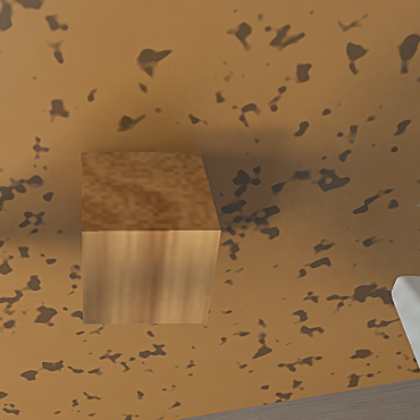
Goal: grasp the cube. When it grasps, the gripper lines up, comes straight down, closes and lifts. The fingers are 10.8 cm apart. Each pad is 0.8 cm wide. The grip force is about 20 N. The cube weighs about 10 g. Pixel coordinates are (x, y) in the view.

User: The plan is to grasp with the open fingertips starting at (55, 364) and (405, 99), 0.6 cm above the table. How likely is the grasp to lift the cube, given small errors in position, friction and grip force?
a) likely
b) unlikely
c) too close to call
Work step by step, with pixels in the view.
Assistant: Way in: clear.
The fingers overlap it by 2.0 cm from their tips.
They only catch its edge, so the first finger pushes it aside.
Answer: b
